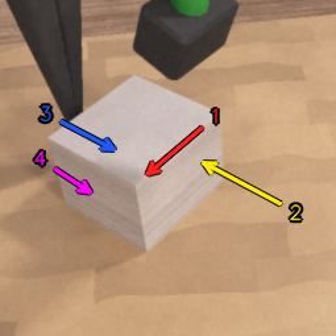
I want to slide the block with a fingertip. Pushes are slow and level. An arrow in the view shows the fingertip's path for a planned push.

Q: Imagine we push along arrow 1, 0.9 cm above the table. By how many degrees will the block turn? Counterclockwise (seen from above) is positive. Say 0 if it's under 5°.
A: 0
